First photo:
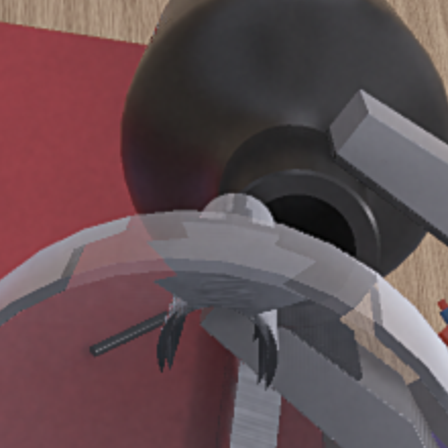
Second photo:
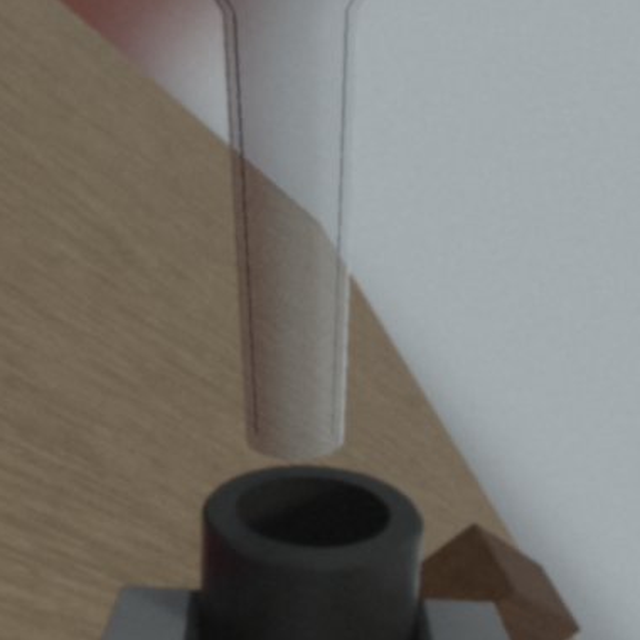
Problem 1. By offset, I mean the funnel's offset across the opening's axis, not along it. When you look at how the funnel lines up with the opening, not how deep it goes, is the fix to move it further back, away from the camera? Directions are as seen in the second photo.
No
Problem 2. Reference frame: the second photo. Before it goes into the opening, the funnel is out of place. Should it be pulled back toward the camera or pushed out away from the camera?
Pulled back
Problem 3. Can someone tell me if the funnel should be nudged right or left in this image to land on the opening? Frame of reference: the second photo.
It should be nudged right.
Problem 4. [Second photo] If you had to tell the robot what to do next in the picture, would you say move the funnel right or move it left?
I'd say move it right.
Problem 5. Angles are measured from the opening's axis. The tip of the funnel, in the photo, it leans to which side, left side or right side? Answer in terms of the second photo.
right
